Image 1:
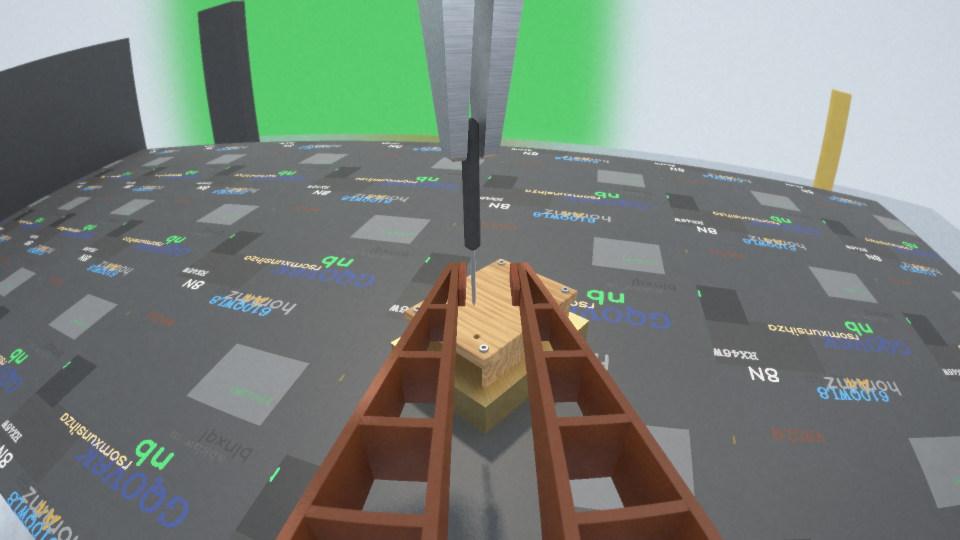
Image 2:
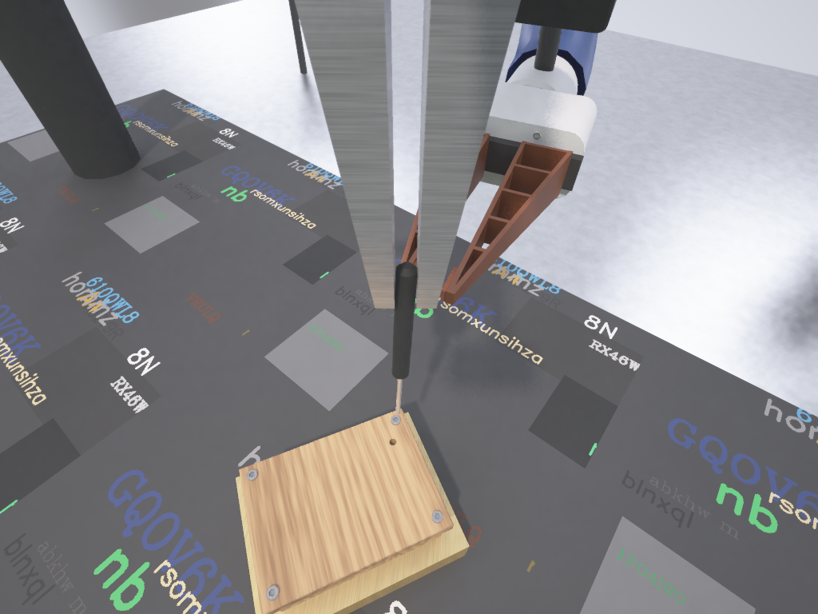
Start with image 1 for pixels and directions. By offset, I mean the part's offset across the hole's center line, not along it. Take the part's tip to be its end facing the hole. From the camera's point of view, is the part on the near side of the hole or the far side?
The near side.
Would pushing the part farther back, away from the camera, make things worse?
No
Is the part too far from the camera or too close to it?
Too close to the camera, by 3.7 mm.
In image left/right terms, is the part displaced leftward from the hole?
Yes
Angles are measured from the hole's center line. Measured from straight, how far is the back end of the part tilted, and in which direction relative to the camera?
4°, toward the camera
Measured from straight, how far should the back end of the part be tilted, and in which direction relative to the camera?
4°, away from the camera
